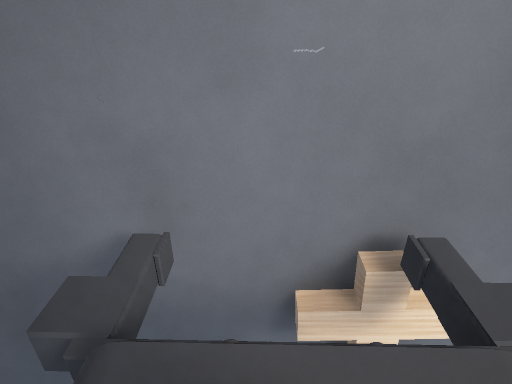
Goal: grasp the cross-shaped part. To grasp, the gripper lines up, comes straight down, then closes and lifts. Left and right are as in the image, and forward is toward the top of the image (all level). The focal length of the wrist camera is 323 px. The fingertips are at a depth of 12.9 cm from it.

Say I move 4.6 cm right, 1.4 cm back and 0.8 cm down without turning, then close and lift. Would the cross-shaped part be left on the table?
No.
